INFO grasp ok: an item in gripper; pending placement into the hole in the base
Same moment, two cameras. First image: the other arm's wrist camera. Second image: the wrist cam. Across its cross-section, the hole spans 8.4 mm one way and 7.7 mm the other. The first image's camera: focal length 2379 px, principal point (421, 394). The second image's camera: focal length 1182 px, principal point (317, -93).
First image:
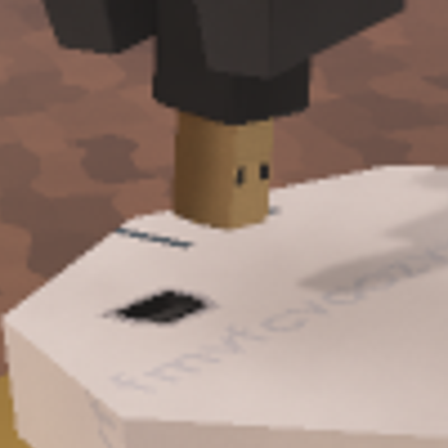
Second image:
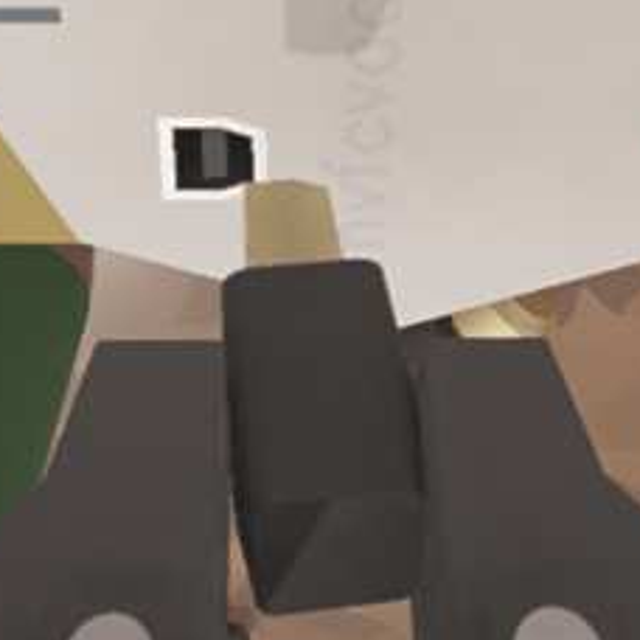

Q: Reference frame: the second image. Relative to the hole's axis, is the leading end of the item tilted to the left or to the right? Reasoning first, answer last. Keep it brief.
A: Leading end at (285, 214)
30 mm back along its center line: (335, 533)
If it were straight, that would be at (285, 566)
The difference has a component of 48.0 px to the right
At about 15.66 px/mm, that's 48.0 / 15.66 = 3.1 mm
Its back end leans asin(3.1 / 30) = 6° that way, so its leading end points to the left
=> left

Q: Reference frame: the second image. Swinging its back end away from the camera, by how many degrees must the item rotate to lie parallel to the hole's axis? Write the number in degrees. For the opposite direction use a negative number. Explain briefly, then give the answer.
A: If it were straight, the item would be seen about 47° from end-on
It's seen about 41° from end-on
Its back end leans 47 - 41 = 6° nearer to the camera, so its leading end points further from the camera
=> 6

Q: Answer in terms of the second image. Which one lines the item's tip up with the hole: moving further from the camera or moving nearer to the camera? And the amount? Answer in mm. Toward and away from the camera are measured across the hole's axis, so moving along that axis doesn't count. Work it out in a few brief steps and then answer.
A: The second image: leading end at (285, 214), hole at (213, 159)
The first image: leading end at (223, 218), hole at (164, 308)
Let g be the gap along the axis, d the offset away from the second image's camera, and s the offset to the right in the second image
s ≈ 6.6 mm
In the second image it looks 4.3 mm out along the axis: 0.7 g + 0.71 d - 0.03 s = 4.3
In the first image it looks 8.7 mm out along the axis: 0.95 g - 0.21 d - 0.25 s = 8.7
Solving: g = 10.1 mm, d = -3.6 mm
=> 3.6 mm further

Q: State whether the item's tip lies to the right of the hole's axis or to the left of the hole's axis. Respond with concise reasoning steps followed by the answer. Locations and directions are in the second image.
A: Leading end at (285, 214), hole at (213, 159)
Gap along the axis ≈ 10.1 mm
Pushed straight in, it lands at (285, 132)
Its miss has a component of 70.4 px to the right
Scale that way ≈ 10.69 px/mm
Offset = 70.4 / 10.69 = 6.6 mm
=> right

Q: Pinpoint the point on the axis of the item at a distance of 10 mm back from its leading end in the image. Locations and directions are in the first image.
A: (229, 125)

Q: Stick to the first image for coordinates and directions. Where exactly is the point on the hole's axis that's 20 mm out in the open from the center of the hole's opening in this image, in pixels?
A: (145, 127)

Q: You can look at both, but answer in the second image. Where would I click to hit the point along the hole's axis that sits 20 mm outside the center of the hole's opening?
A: (201, 338)

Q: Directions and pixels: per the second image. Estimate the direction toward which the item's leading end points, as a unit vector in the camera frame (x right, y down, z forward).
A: [-0.13, -0.44, 0.89]

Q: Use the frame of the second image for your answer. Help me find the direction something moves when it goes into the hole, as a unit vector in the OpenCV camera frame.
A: [-0.02, -0.54, 0.84]

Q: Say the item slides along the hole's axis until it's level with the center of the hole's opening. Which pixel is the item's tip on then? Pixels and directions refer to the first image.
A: (231, 309)
